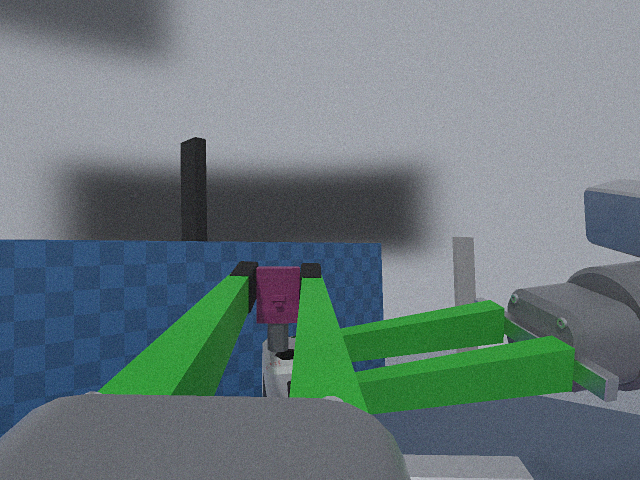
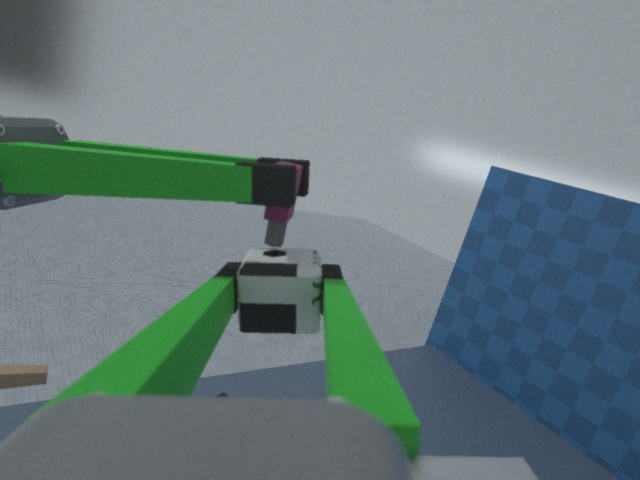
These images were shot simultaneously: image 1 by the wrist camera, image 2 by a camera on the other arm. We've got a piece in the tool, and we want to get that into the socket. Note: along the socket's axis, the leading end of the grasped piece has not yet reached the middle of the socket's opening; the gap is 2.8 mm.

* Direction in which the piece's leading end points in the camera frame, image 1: [0.00, 1.00, 0.01]
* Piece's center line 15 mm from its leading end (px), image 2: (279, 211)
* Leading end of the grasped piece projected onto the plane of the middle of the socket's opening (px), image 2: (273, 250)
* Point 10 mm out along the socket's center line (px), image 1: (288, 332)
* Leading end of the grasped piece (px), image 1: (278, 349)
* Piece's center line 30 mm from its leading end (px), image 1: (278, 280)
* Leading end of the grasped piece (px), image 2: (273, 244)
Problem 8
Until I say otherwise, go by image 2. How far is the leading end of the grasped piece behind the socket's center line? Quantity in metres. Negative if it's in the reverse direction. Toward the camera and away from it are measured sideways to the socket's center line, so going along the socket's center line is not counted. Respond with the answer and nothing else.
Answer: 0.004
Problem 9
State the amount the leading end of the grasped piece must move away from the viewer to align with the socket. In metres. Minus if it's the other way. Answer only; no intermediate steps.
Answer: -0.004
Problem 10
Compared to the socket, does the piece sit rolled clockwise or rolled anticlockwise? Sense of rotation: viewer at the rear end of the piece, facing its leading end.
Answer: Clockwise
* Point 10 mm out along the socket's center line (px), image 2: (274, 231)
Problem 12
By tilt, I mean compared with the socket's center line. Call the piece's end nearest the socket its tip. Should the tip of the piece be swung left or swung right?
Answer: It should be swung right.
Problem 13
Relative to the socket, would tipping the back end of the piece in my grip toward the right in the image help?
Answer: No
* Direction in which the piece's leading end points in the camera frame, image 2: [-0.21, 0.94, 0.26]
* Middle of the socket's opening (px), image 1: (287, 354)
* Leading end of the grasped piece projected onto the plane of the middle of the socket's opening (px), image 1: (278, 355)
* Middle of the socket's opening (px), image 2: (274, 253)
